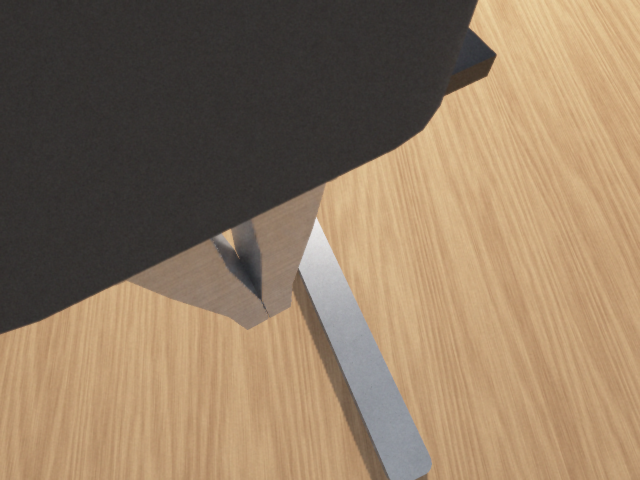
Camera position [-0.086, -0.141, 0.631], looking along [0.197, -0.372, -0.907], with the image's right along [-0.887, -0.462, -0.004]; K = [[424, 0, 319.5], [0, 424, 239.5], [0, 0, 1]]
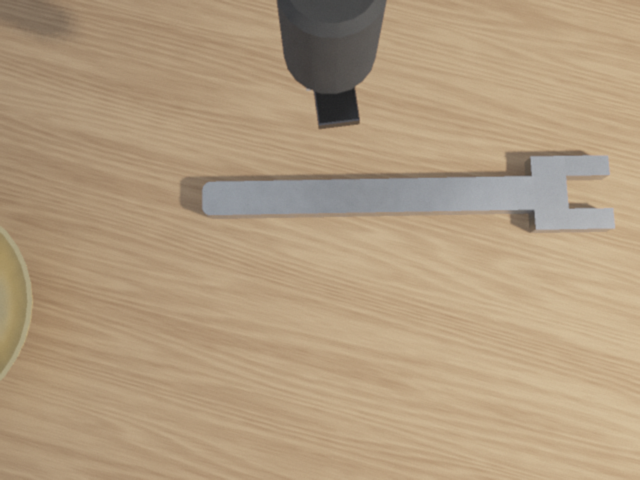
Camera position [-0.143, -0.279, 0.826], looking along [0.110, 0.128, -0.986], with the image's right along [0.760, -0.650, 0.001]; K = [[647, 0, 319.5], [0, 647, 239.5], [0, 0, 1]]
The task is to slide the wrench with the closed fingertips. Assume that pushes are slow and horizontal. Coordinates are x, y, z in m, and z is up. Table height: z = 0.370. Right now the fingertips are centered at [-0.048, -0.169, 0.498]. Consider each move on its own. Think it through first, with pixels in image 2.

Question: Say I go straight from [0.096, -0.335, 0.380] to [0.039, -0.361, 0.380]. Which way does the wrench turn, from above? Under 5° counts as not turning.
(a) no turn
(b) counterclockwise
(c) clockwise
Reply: Center of mass: [424, 197]
Path: [627, 189] to [595, 268]
Looking along the push, its line passes 0.128 m left of the center of mass.
Pushing on the left turns it clockwise.
Answer: c

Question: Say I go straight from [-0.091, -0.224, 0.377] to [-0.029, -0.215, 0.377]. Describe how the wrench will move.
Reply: Center of mass: [424, 197]
Path: [324, 241] to [383, 177]
Looking along the push, its line passes 0.032 m left of the center of mass.
Pushing on the left turns it clockwise.
Answer: It slides, and turns clockwise by about 15° (seen from above).

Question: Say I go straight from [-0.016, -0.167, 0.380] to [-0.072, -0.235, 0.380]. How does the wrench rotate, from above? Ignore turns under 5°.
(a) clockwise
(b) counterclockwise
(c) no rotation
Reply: Center of mass: [424, 197]
Path: [352, 115] to [356, 235]
Looking along the push, its line passes 0.050 m right of the center of mass.
Pushing on the right turns it counterclockwise.
Answer: b

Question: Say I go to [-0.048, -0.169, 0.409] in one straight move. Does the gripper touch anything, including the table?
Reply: Path of the gripper's tip: [321, 75] to [320, 130]
Height above the table: 0.128 m to 0.039 m
Nothing is in the way.
Answer: No.

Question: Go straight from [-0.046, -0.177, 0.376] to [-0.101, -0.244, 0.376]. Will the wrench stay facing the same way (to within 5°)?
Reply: Center of mass: [424, 197]
Path: [329, 152] to [332, 272]
Looking along the push, its line passes 0.067 m right of the center of mass.
Pushing on the right turns it counterclockwise.
Answer: No.
